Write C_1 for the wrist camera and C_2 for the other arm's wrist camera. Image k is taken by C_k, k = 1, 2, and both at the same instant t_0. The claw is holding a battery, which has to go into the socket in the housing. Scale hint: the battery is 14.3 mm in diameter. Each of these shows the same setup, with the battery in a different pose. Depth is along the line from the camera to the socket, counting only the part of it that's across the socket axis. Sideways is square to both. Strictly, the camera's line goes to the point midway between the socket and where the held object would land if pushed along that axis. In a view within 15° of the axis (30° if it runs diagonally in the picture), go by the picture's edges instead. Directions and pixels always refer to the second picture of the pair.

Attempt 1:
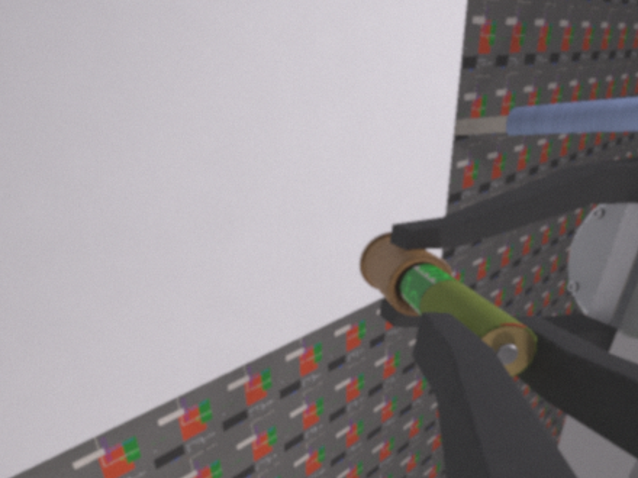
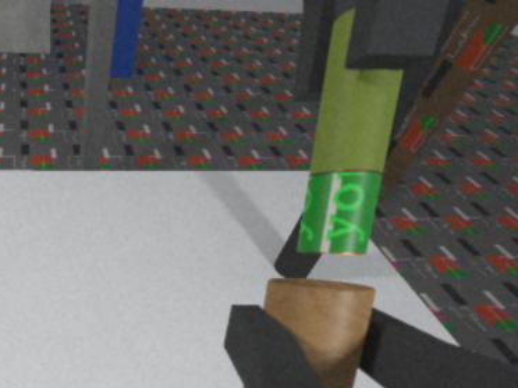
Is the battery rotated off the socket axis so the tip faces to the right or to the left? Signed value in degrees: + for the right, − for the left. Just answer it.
1

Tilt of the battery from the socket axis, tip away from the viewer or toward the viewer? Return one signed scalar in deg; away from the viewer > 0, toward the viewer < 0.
-1

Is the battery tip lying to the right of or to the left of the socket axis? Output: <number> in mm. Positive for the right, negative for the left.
1
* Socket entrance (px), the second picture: (318, 283)

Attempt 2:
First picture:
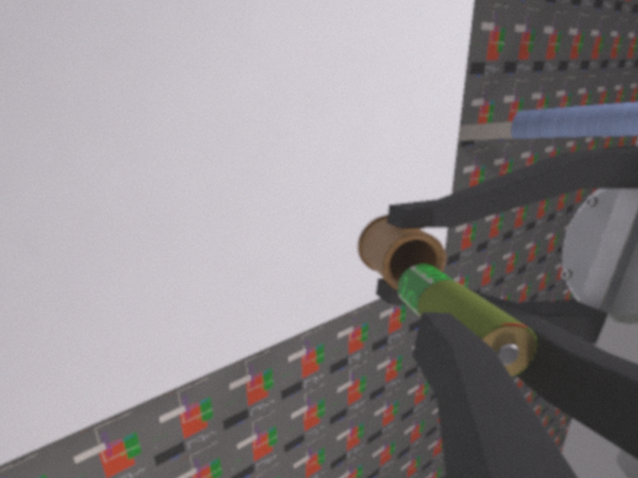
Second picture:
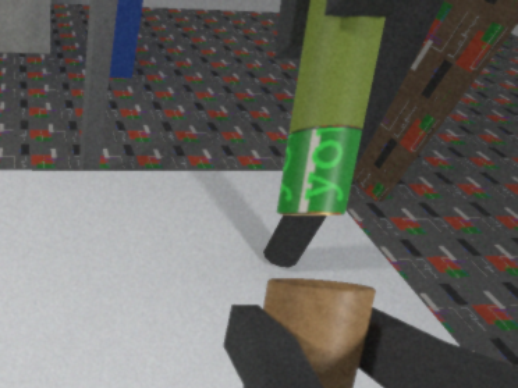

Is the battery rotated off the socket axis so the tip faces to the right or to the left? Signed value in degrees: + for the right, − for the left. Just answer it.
0

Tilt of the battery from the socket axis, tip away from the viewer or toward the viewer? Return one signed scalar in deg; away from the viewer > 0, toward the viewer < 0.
1

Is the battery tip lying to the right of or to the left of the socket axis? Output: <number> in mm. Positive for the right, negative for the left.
-5
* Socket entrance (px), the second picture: (318, 283)

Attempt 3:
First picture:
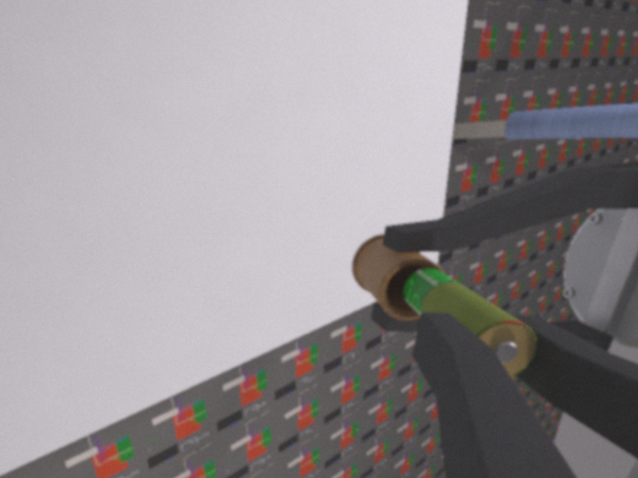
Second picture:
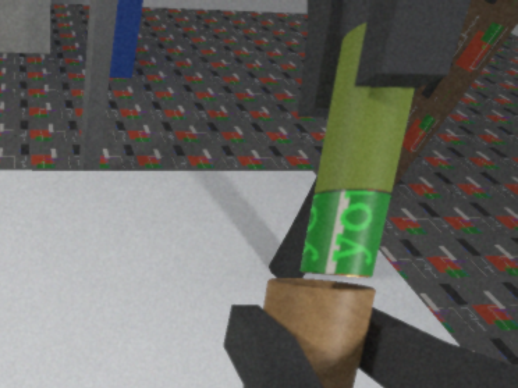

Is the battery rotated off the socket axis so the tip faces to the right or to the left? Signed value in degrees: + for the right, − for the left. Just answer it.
0

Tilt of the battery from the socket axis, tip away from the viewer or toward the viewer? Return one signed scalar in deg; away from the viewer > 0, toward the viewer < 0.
-4

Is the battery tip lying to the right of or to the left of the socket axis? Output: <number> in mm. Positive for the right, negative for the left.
3
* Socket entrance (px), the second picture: (318, 283)

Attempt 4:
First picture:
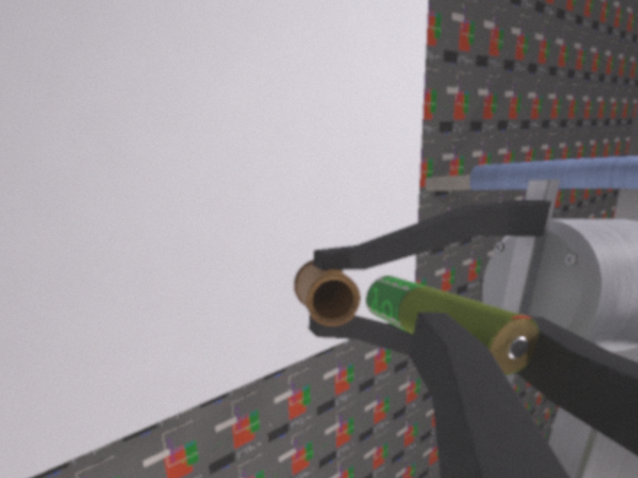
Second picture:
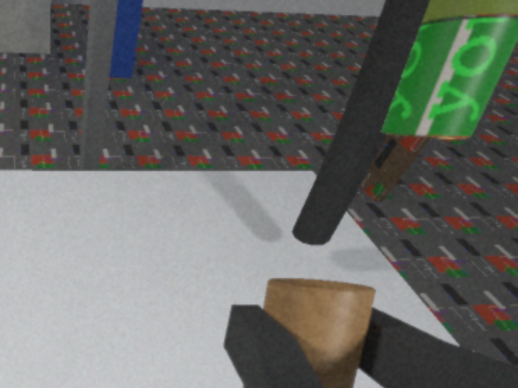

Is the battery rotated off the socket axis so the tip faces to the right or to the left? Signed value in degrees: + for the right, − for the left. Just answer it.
-9

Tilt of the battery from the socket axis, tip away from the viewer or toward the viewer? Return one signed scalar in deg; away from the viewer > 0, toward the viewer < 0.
13

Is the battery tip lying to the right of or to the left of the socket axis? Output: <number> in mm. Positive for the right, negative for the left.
13
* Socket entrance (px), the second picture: (318, 283)

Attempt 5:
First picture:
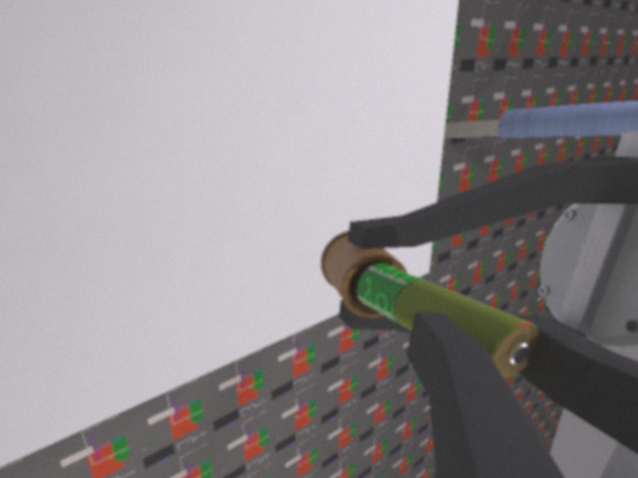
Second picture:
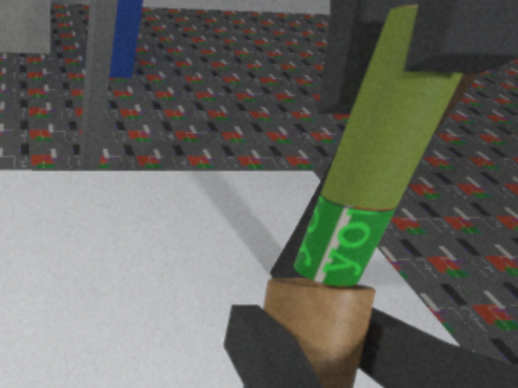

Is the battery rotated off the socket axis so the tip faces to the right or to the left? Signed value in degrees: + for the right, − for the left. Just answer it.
-10

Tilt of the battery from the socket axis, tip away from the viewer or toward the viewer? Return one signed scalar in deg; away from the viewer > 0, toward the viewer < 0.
19

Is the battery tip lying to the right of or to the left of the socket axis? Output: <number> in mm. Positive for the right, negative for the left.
1
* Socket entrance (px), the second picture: (318, 283)
